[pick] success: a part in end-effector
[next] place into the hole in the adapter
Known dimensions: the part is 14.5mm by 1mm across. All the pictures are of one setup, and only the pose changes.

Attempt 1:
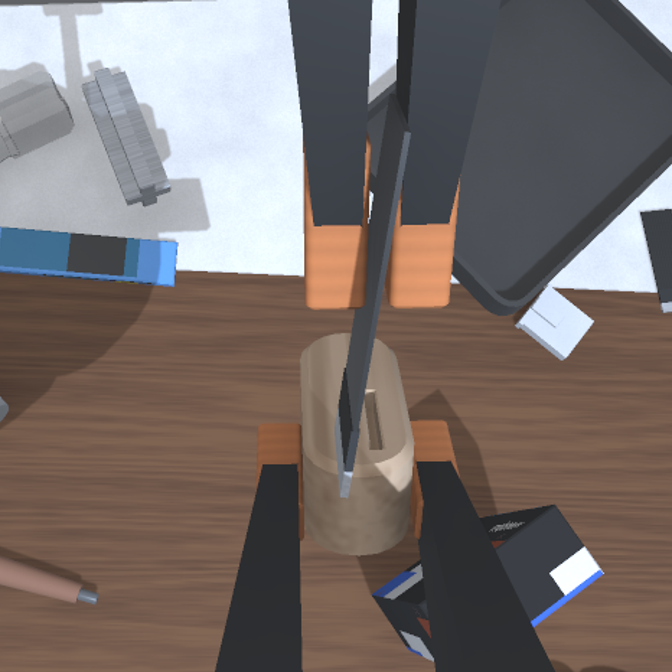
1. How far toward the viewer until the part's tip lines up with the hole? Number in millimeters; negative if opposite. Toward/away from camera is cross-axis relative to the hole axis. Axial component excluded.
-18.2

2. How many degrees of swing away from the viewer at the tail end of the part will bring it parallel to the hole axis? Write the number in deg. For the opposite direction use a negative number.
-1

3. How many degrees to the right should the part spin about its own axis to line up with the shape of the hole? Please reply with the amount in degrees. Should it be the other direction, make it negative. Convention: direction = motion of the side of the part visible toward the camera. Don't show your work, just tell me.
0

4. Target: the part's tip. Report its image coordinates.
(340, 462)

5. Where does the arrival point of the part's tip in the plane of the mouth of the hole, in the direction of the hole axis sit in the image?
(340, 494)

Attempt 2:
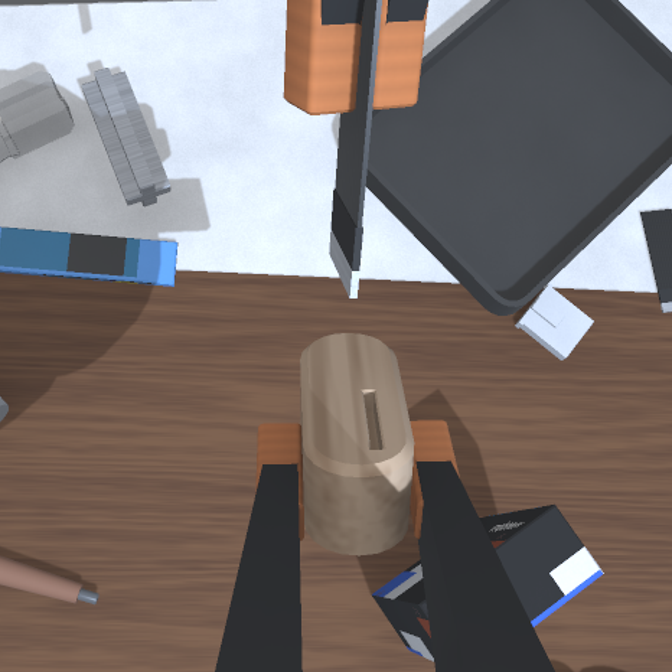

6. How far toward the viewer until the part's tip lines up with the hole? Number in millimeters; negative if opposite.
3.0

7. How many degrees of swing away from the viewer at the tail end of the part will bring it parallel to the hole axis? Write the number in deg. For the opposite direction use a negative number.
0

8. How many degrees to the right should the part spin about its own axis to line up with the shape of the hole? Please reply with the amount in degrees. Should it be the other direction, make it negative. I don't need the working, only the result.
-9

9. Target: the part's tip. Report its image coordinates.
(342, 275)

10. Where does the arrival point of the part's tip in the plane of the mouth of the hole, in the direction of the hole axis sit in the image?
(340, 406)

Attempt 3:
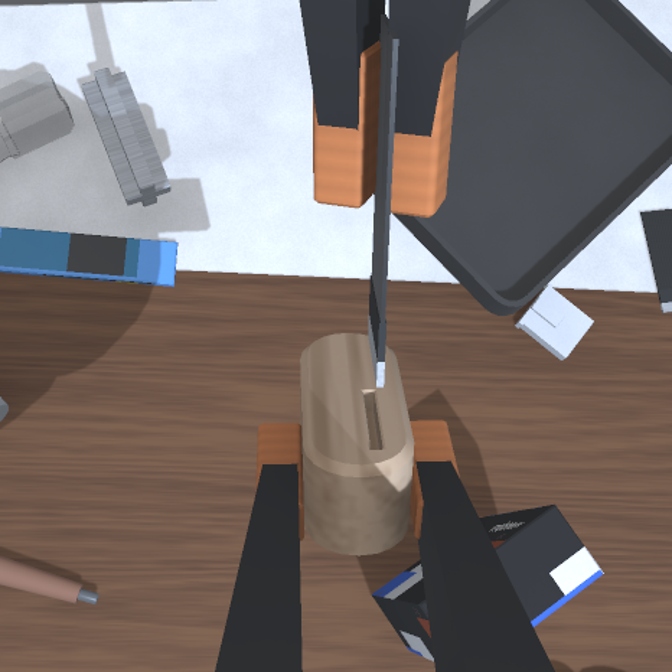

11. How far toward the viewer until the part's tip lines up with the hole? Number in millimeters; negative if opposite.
0.1

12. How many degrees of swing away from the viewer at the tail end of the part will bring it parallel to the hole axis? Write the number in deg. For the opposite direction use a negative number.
0

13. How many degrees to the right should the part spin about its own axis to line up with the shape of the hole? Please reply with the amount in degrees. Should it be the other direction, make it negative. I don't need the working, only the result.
0

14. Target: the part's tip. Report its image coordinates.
(375, 360)

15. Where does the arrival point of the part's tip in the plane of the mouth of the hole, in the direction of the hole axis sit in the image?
(373, 417)

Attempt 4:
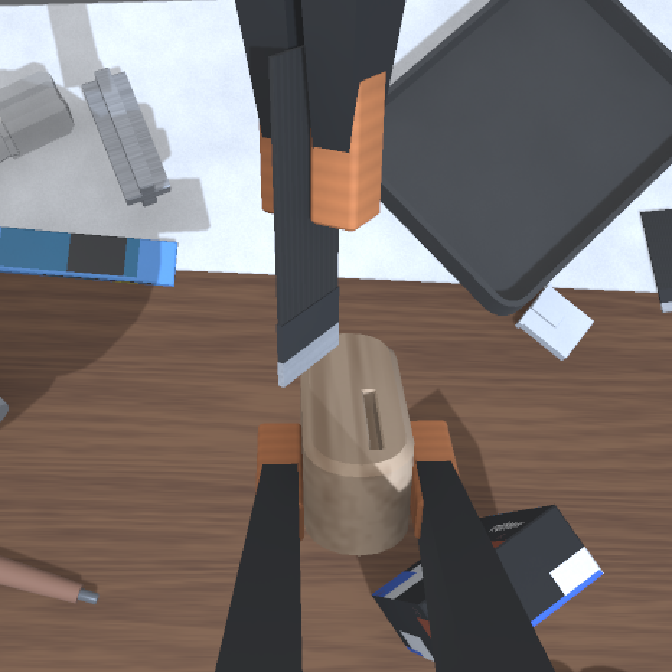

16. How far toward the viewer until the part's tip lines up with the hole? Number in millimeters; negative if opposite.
3.0

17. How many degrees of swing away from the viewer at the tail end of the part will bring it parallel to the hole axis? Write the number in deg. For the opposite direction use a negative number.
1

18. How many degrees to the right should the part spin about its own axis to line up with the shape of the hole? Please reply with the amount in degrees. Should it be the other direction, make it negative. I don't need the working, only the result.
36

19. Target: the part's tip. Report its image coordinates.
(309, 364)

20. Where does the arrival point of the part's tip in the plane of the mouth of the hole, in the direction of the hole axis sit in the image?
(309, 406)

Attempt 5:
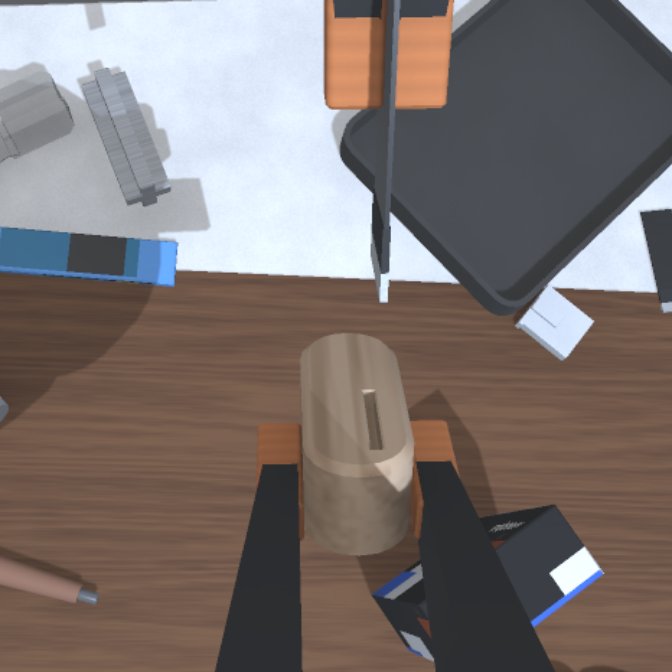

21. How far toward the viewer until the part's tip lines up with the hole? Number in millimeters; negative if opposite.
0.0

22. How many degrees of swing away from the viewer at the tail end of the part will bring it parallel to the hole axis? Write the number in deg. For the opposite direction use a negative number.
0

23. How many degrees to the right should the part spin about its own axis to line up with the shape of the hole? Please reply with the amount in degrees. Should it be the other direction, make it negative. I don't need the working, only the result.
0

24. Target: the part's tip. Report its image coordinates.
(378, 277)

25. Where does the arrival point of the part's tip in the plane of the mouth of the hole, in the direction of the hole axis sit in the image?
(372, 418)

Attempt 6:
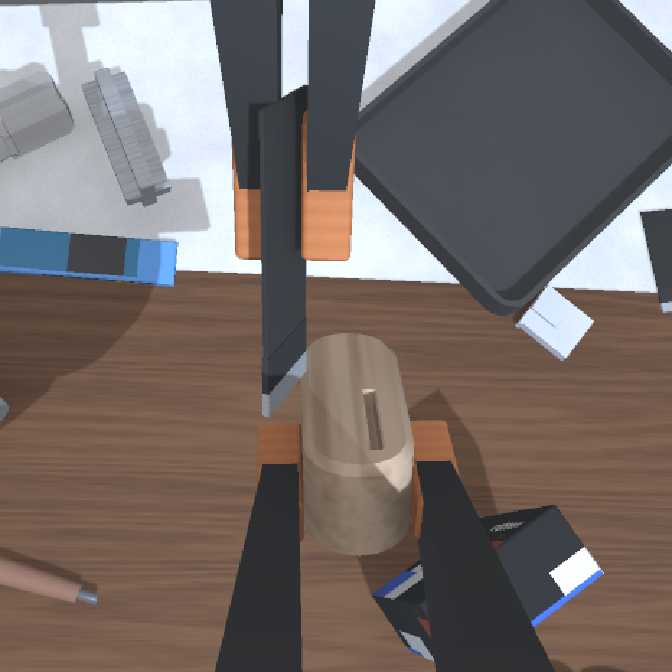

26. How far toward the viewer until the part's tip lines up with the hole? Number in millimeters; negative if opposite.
6.4

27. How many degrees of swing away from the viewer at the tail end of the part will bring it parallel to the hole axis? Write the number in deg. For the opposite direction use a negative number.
-1

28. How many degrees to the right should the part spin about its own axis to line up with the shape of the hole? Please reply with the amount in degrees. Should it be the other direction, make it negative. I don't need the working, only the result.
24

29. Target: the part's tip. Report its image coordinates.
(285, 392)

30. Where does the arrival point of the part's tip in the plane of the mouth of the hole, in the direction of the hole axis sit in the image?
(285, 394)

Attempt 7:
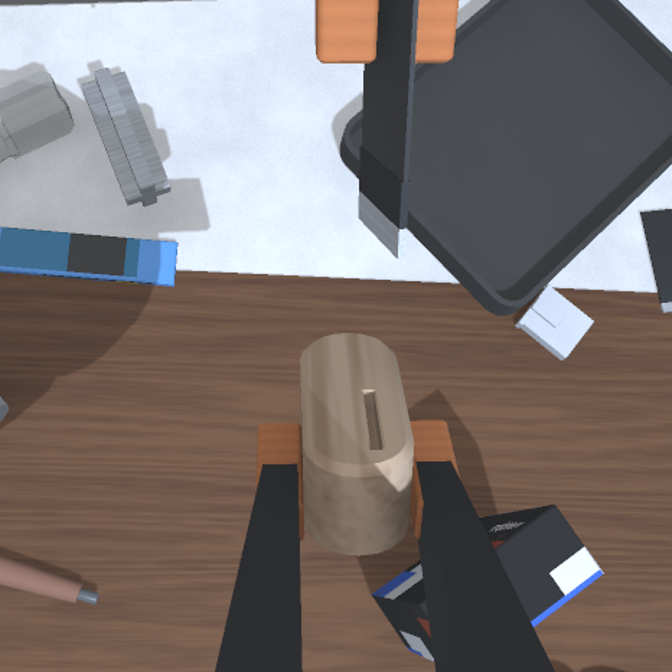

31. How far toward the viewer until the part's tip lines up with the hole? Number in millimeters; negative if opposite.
0.0

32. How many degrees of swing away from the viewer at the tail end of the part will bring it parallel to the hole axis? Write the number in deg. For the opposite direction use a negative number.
0

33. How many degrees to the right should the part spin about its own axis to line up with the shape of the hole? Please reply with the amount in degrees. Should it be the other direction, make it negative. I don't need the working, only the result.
-16

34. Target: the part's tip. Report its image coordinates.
(380, 237)

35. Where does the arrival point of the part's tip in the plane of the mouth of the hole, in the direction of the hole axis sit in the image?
(372, 418)

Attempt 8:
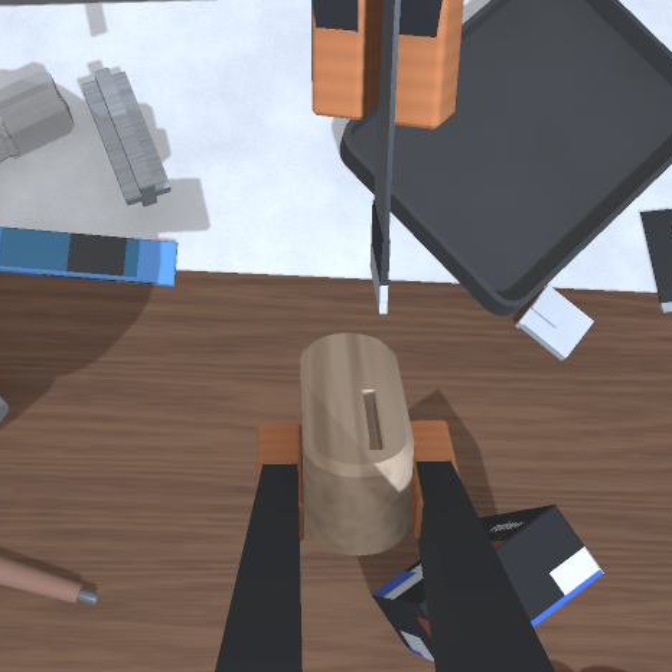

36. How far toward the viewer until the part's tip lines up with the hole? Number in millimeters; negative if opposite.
0.2

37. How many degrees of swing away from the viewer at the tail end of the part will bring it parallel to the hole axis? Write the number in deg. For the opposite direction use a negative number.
0

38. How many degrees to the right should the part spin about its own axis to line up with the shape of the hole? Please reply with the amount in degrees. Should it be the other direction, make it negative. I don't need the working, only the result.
0

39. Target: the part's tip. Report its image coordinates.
(378, 288)

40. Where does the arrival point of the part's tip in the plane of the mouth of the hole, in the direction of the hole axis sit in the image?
(372, 417)
